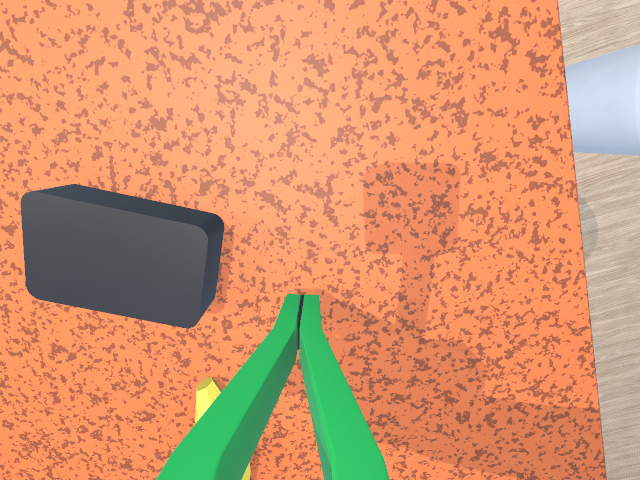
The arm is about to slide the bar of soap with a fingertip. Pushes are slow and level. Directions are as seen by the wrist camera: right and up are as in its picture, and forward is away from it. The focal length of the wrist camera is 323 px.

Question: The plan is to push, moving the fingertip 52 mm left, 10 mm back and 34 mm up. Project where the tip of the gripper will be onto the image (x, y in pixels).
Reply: (186, 239)

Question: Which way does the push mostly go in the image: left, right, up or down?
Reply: left

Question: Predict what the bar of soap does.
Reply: It slides, and turns counterclockwise by about 15° (seen from above).
